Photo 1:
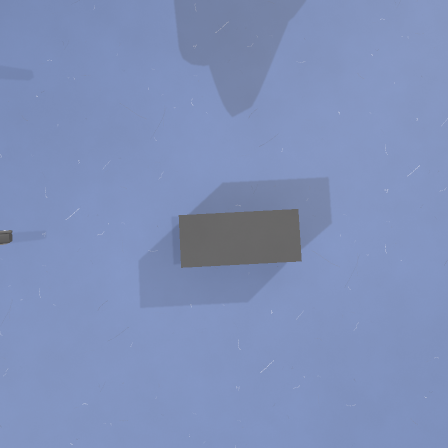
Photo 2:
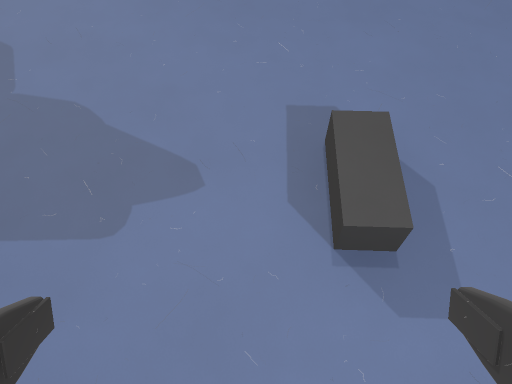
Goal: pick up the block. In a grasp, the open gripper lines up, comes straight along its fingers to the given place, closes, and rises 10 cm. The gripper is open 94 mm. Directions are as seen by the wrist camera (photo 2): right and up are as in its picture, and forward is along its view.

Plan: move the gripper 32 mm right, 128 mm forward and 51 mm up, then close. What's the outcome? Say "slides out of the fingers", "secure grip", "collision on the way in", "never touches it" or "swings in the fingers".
secure grip
